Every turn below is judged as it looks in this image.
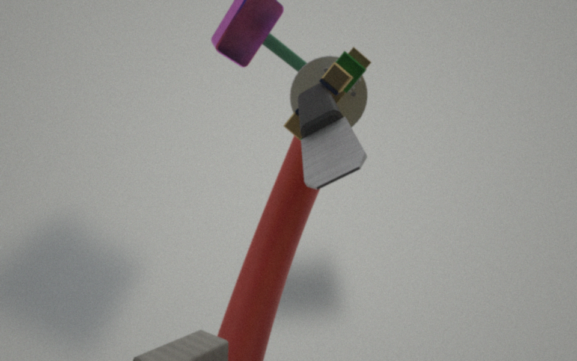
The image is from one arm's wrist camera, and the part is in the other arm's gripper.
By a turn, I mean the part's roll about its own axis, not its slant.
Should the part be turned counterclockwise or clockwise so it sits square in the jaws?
Counterclockwise
